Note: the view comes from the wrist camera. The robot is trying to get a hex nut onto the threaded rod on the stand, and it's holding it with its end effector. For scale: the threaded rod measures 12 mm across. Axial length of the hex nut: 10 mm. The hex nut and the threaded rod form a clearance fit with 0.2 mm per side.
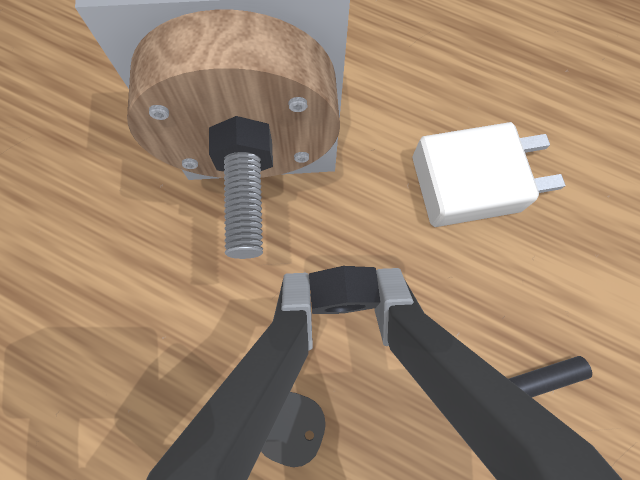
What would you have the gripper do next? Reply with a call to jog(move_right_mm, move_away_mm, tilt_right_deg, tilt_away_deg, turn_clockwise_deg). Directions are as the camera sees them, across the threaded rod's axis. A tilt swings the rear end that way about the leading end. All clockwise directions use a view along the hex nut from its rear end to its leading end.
jog(-29.0, 4.3, -1, 0, 0)
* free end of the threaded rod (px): (244, 254)
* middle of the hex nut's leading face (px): (341, 274)
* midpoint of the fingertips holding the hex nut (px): (342, 292)
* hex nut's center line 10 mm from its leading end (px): (345, 307)
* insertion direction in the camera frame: [-0.07, -0.95, 0.29]
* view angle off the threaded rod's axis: 74°
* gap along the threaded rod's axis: 9.0 mm
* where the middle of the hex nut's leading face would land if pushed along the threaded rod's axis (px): (338, 245)
